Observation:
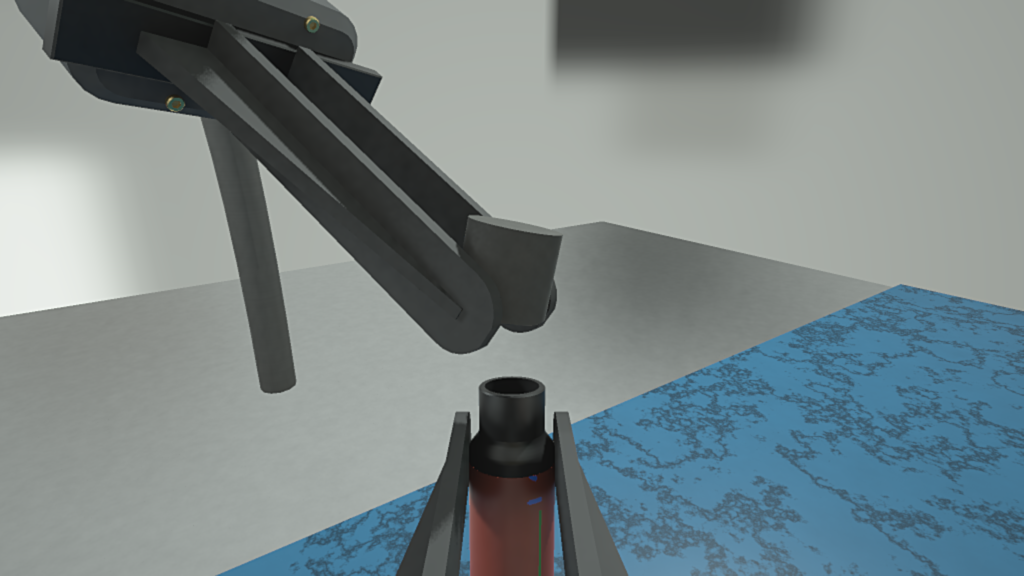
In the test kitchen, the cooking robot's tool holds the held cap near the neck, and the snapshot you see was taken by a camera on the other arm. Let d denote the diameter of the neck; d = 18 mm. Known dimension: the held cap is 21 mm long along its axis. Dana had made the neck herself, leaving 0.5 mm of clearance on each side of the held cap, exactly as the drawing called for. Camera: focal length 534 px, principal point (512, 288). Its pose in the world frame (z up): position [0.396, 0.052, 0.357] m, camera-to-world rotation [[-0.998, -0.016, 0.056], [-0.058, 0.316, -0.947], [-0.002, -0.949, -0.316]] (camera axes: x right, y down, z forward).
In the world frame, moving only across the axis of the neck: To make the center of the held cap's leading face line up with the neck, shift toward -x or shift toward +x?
-x

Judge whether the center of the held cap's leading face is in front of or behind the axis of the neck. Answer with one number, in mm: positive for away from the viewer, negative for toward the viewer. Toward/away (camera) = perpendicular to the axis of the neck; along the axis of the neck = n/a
-14

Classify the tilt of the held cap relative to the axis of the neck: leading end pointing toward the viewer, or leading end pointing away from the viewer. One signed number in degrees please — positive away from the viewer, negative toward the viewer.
4

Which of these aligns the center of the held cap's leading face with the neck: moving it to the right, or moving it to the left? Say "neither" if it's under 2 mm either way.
right

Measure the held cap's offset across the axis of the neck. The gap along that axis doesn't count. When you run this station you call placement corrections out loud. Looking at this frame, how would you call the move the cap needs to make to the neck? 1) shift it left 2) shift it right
2

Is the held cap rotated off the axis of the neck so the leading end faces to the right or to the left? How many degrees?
left, 11°

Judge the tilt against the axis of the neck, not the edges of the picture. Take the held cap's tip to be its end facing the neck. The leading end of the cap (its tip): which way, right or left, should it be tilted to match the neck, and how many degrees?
Right, 11°

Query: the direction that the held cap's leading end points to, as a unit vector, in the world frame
[0.18, 0.13, -0.97]

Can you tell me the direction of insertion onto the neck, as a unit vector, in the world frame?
[-0.01, 0.19, -0.98]

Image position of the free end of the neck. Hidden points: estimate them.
(511, 385)

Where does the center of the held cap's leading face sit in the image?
(499, 311)

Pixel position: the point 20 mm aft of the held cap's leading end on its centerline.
(515, 228)

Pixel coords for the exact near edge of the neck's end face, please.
(512, 396)

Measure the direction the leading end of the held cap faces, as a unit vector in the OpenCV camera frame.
[-0.19, 0.96, 0.20]

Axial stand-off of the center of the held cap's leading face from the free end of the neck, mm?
23 mm

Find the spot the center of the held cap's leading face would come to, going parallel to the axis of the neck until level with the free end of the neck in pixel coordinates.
(499, 403)
